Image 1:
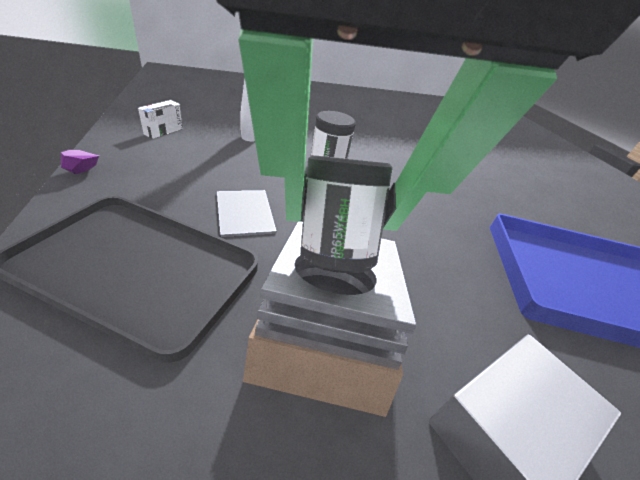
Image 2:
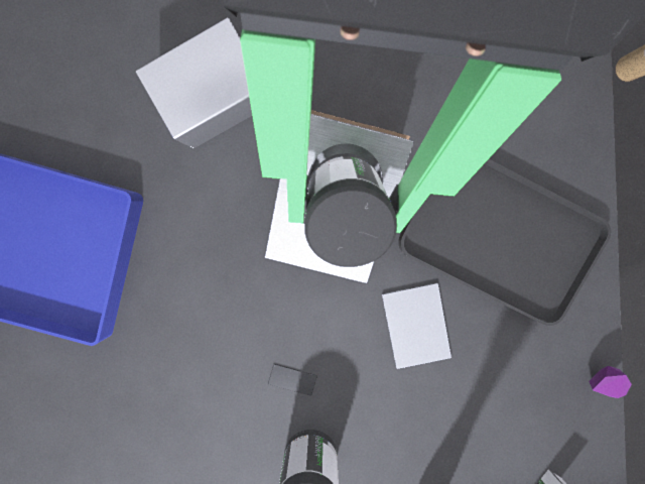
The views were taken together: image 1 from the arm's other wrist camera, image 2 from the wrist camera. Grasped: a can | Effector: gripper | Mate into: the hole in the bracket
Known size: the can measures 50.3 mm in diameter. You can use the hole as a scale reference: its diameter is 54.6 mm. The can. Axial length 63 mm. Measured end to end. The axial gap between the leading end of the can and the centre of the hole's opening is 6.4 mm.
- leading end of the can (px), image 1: (338, 259)
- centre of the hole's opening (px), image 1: (335, 270)
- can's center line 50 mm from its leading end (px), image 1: (347, 181)
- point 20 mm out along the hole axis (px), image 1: (342, 242)
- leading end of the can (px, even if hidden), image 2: (344, 188)
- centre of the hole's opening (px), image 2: (345, 182)
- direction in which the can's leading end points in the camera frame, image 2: [-0.01, -0.51, 0.86]
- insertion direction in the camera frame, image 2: [0.07, -0.36, 0.93]
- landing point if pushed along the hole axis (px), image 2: (344, 186)
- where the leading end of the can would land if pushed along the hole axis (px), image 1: (336, 268)
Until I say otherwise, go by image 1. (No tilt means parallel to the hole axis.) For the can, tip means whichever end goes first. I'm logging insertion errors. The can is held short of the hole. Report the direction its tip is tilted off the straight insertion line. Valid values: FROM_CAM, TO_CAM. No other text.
TO_CAM
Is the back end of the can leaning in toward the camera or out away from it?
away
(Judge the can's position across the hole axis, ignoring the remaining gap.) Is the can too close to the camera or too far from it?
Too far
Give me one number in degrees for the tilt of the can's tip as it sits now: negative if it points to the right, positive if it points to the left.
-7°
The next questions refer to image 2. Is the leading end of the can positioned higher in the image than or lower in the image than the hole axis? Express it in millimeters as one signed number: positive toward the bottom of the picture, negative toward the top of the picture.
2.5
